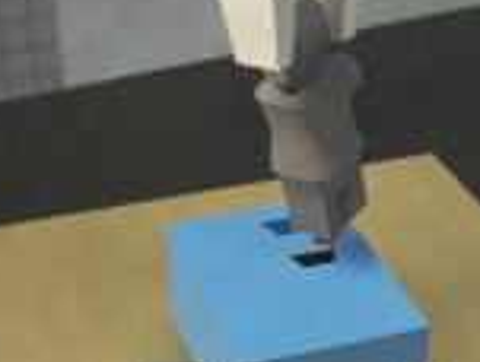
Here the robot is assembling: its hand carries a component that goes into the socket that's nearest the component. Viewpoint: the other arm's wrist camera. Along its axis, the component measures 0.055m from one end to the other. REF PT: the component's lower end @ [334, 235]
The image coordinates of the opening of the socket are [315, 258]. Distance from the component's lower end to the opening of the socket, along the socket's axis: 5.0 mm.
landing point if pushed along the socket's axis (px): [333, 254]
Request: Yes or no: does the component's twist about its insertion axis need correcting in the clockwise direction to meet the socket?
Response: Yes
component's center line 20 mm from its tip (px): [318, 157]
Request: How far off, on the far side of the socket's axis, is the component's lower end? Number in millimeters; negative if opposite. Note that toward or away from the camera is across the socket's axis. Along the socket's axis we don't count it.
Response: 2
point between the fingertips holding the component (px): [297, 48]
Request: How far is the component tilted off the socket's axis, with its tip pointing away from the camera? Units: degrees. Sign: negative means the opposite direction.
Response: 5
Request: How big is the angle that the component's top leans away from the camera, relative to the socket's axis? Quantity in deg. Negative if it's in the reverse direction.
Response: -5
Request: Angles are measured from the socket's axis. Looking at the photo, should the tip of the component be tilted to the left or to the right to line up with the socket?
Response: To the left.
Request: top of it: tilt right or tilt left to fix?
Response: right
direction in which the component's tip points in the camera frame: [0.20, 0.79, 0.58]
